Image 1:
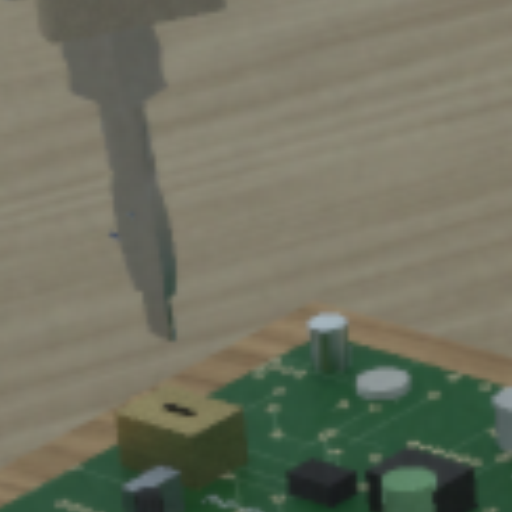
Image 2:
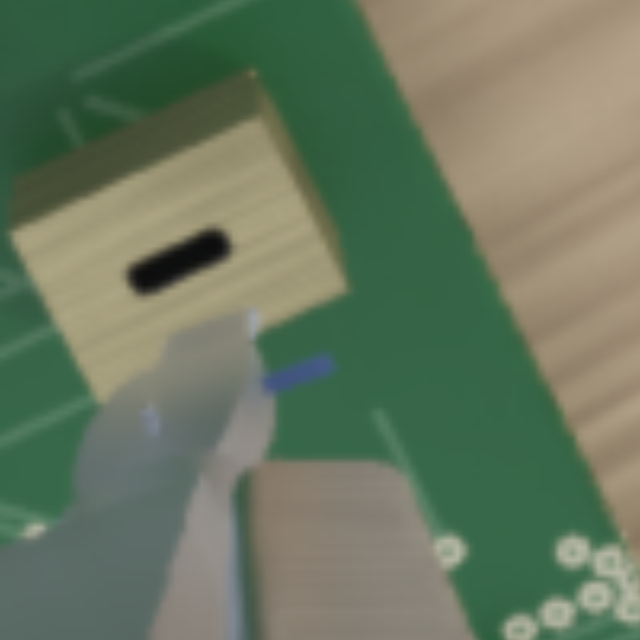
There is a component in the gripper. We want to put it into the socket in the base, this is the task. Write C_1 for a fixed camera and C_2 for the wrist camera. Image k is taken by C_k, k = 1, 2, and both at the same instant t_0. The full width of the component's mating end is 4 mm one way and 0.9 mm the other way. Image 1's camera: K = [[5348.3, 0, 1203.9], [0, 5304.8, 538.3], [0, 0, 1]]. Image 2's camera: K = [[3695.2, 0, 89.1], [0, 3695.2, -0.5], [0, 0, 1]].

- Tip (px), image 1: (163, 335)
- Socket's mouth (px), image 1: (179, 410)
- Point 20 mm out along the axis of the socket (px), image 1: (162, 253)
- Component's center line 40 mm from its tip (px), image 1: (109, 38)
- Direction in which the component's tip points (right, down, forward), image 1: [0.03, 0.80, 0.59]
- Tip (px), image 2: (212, 329)
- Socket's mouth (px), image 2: (179, 262)
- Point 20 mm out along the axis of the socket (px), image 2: (191, 448)
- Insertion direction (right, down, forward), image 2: [0.00, -0.28, 0.96]
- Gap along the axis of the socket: 9.2 mm
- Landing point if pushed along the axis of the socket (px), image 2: (205, 249)
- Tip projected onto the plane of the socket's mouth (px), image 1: (171, 407)
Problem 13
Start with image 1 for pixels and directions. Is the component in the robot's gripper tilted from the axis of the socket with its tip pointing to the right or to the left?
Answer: Right
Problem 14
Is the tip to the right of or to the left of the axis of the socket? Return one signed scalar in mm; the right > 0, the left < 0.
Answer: -0.9
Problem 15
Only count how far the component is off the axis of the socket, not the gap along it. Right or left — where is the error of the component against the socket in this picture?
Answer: Left
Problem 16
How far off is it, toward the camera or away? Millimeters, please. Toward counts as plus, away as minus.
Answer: -0.9 mm
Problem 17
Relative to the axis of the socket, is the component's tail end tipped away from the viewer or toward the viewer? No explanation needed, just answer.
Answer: Toward
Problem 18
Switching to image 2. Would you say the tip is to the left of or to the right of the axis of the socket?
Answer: Right
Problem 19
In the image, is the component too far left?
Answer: No
